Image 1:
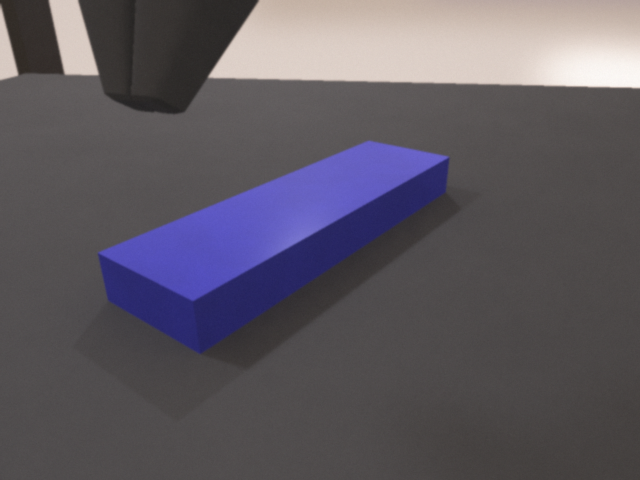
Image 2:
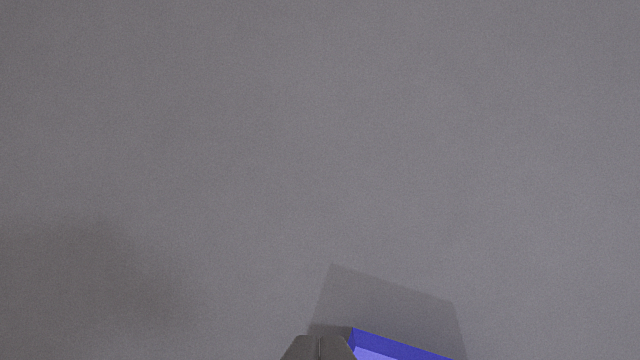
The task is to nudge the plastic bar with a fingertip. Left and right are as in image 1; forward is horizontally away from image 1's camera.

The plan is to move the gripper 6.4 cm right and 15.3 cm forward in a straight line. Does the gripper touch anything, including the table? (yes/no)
no
